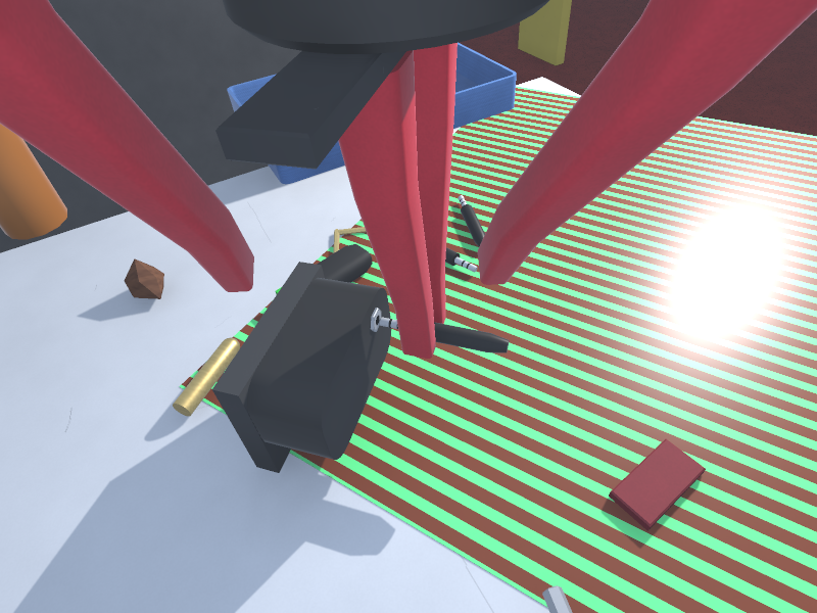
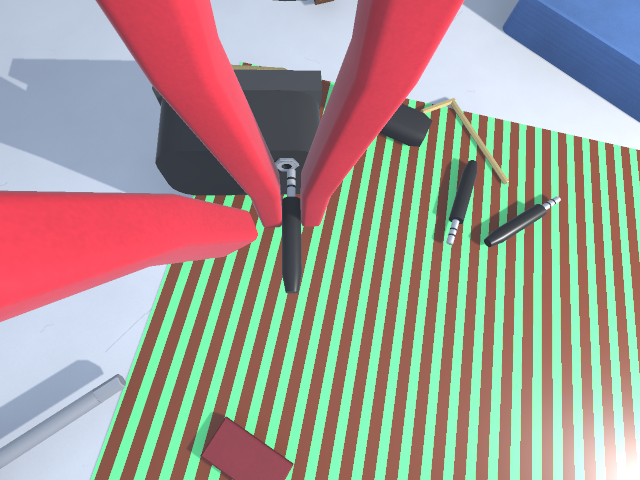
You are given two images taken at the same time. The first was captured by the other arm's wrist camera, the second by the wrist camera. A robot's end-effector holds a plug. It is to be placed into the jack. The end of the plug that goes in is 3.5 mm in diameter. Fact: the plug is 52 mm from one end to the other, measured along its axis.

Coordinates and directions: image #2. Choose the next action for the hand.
Shift the plug 2 mm to the left and 2 mm toward the viewer. Then push it straight in.
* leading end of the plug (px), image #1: [380, 321]
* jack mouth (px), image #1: [377, 320]
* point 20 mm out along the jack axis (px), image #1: [425, 328]
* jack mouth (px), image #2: [286, 166]
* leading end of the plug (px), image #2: [291, 169]
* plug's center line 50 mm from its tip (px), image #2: [292, 288]
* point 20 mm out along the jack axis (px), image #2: [287, 211]
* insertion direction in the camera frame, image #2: [-0.05, -0.95, 0.32]
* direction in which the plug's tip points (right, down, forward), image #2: [-0.03, -0.95, 0.32]
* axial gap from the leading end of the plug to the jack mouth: 0 mm
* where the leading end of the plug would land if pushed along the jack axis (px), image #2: [291, 169]
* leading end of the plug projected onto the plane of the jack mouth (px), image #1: [379, 321]
